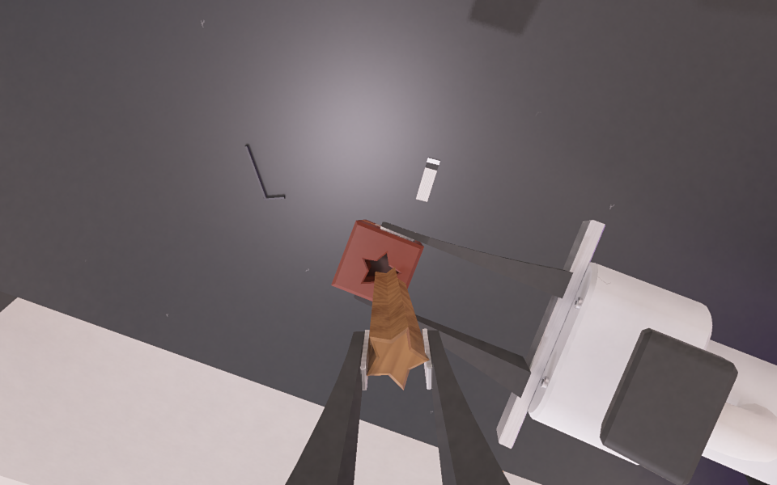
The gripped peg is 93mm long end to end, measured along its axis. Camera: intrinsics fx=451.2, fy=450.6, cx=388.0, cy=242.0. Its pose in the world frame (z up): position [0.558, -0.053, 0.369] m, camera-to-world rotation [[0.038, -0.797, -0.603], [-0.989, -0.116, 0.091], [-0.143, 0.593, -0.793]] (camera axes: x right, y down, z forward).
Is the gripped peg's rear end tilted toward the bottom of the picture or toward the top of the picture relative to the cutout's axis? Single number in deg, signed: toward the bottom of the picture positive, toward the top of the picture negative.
1
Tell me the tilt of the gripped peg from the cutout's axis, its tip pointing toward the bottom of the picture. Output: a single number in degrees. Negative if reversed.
-1
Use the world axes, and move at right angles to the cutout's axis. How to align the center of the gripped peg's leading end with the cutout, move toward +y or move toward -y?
+y
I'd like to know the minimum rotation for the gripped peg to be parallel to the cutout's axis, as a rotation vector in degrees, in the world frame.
[-2, 1, 1]
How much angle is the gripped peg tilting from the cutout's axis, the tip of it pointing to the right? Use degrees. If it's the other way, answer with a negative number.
-2
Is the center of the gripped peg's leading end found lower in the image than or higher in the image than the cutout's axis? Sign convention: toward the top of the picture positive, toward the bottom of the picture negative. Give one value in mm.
-3.1
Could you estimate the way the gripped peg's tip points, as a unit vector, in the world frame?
[-0.54, 0.11, -0.83]
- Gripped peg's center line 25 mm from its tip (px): (389, 293)
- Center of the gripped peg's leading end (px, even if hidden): (388, 282)
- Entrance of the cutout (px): (379, 271)
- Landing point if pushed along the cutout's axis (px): (389, 278)
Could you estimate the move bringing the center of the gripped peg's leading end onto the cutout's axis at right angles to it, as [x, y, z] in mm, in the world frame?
[2.3, 4.3, -1.2]
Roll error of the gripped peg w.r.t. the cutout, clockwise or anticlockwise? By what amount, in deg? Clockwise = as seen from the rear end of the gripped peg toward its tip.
1° clockwise
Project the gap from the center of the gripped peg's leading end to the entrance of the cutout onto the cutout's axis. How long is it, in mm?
Hard to tell when looking along the axis: about 0 to 20 mm. A look from the side would help.
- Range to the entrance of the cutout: 19.3 cm
